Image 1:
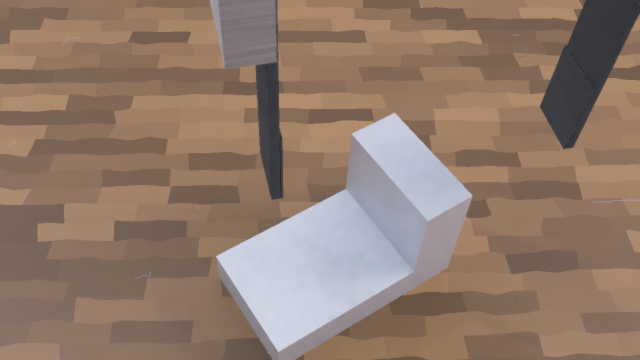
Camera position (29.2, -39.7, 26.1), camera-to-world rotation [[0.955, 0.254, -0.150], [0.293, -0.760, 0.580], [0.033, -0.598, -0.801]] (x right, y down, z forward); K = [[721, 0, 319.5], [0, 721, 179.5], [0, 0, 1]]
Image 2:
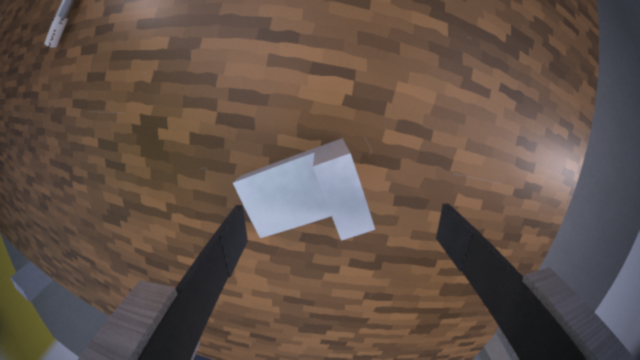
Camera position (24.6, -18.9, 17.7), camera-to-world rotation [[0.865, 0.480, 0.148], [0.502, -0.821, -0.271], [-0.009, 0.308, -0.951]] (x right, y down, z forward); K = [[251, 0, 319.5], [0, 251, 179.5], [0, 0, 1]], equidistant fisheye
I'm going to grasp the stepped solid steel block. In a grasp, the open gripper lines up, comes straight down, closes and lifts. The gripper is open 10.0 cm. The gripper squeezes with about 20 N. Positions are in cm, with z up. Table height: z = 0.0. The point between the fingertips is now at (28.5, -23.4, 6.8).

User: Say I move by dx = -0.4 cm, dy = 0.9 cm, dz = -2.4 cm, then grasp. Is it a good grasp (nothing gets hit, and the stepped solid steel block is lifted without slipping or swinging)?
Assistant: Yes.
